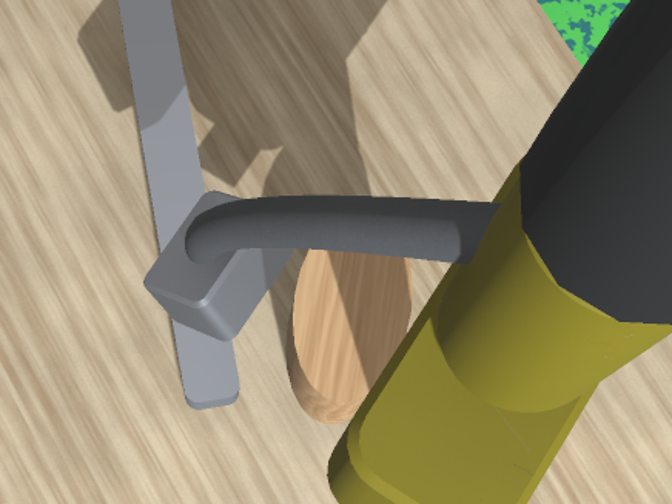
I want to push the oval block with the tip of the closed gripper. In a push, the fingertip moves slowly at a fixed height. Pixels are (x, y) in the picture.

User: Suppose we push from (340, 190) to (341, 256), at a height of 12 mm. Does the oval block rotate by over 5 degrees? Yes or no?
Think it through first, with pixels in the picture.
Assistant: In the picture, it goes mostly down.
The center of mass is at (346, 318). Projected to the push's height, it's at (343, 324).
The push's line passes through the center of mass.
Pushing down, through the center of mass, slides it with almost no turn.
Answer: No
